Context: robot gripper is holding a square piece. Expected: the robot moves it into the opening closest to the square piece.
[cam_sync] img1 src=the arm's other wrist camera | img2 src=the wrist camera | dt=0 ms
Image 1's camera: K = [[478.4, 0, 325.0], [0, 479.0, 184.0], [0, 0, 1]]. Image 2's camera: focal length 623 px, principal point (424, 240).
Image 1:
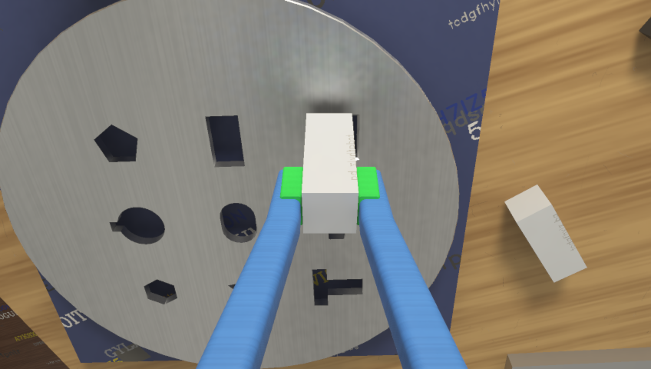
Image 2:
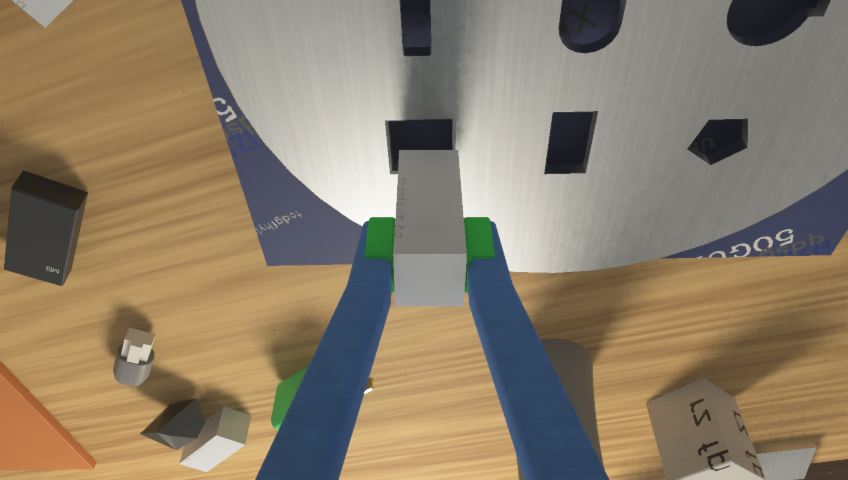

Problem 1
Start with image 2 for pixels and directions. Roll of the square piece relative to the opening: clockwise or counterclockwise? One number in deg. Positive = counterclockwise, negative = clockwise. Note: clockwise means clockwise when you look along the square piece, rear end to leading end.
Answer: -2
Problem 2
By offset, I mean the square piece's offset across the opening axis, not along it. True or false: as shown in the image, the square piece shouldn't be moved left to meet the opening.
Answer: False
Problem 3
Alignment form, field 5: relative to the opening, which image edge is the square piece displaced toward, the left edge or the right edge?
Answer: Right edge
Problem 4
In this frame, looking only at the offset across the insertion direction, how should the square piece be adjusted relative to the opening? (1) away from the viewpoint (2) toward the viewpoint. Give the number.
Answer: 2
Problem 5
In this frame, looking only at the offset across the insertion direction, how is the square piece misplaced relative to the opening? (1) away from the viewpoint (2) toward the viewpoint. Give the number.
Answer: 1
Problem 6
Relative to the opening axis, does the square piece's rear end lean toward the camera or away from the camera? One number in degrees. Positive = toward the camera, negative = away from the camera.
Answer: 7
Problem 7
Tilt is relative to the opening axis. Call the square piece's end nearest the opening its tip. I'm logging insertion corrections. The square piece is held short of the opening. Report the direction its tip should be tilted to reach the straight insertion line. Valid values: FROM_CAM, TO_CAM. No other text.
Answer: TO_CAM
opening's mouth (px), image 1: (334, 138)
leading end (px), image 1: (329, 132)
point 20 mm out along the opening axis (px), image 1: (335, 162)
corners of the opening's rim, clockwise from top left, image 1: (309, 117), (357, 116), (357, 158), (312, 159)
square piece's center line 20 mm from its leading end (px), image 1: (329, 163)
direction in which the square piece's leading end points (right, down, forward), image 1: [0.00, -0.63, 0.78]
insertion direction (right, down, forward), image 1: [0.00, -0.53, 0.85]
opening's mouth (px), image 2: (421, 147)
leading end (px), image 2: (428, 175)
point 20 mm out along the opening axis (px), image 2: (421, 192)
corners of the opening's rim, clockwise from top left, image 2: (387, 122), (453, 120), (453, 171), (392, 172)
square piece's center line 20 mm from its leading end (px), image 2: (429, 215)
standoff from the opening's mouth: 6.0 mm
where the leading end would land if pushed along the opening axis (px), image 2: (428, 162)
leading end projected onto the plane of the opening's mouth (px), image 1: (328, 126)
